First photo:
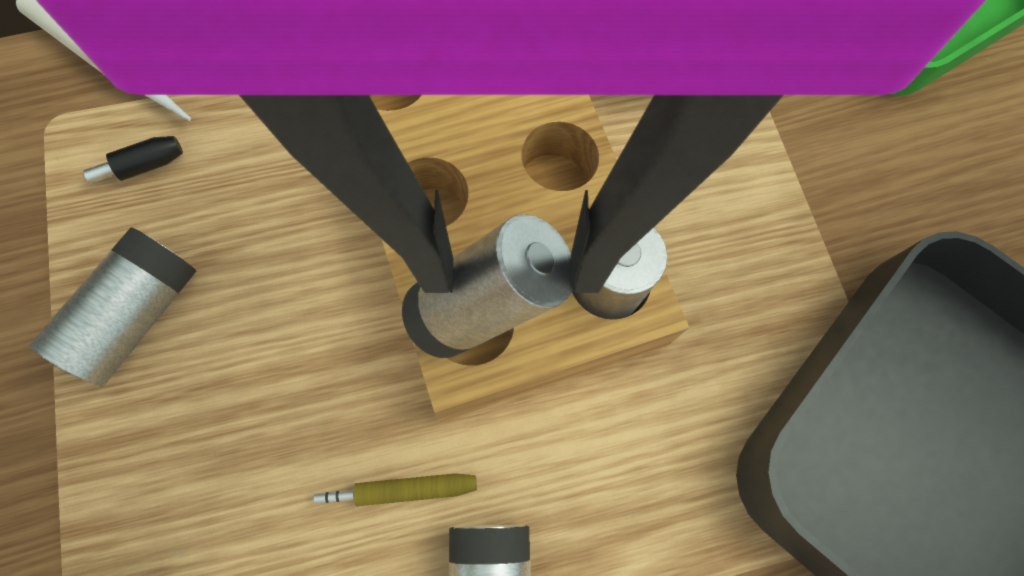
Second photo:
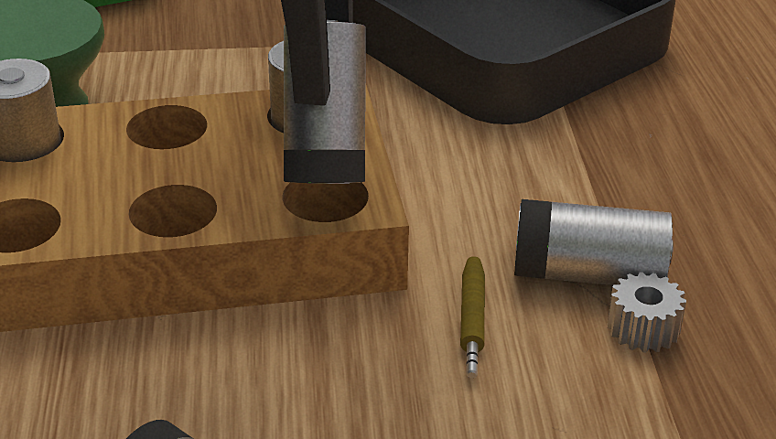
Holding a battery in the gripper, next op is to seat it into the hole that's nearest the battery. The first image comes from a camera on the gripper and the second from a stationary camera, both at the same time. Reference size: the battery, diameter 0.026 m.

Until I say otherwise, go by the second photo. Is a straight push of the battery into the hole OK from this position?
Not yet. Tilt the battery's top 34.4° towards the camera, pivoting on its lower end. Shift the battery 10.5 mm away from the camera. Then slide it straight in.
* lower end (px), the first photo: [438, 318]
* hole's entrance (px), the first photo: [471, 323]
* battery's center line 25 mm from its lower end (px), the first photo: [483, 291]
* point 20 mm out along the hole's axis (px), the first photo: [471, 306]
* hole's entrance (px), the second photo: [325, 196]
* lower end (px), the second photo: [324, 182]
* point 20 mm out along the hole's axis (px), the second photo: [324, 146]
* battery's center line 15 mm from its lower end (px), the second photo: [324, 135]
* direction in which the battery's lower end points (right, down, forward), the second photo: [0.00, 1.00, 0.05]
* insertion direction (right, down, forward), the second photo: [-0.01, 0.80, 0.61]
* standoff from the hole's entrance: 13.1 mm
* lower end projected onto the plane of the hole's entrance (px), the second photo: [325, 215]
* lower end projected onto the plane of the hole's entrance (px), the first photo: [440, 328]

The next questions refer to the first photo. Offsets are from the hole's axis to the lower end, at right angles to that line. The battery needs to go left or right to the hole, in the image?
Right

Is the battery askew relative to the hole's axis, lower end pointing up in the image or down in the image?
down

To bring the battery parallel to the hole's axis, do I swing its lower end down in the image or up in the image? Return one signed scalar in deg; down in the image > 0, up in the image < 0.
-5.4
